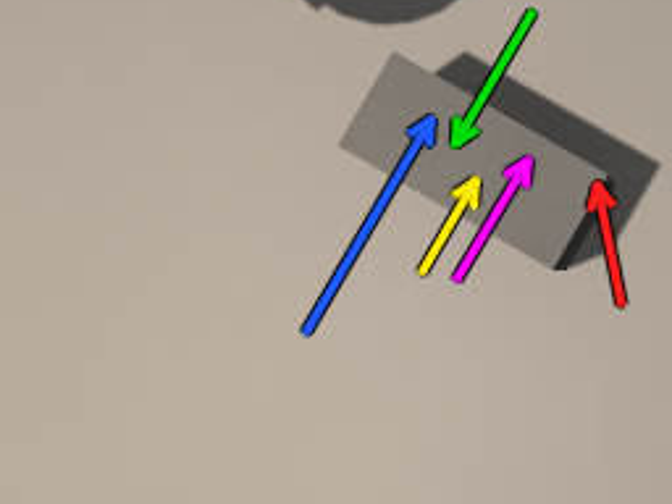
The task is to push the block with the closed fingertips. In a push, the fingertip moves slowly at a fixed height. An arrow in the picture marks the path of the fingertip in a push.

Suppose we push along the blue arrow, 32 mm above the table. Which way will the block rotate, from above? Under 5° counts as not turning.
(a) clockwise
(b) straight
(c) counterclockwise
a
